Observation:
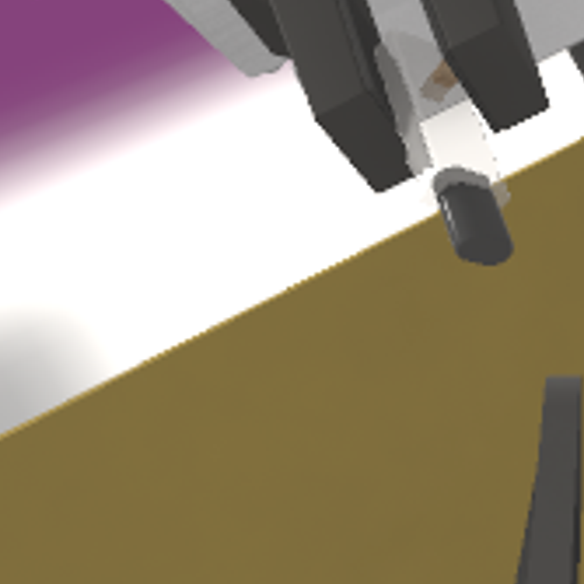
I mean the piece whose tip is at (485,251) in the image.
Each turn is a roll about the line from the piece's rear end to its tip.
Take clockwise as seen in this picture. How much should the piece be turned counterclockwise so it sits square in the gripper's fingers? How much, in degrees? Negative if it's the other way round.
-31

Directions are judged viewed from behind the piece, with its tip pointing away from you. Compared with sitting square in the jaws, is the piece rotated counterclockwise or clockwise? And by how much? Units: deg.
clockwise, 31°

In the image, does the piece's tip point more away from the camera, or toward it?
toward

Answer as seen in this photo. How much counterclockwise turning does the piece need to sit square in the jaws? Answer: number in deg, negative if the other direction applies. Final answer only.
-31
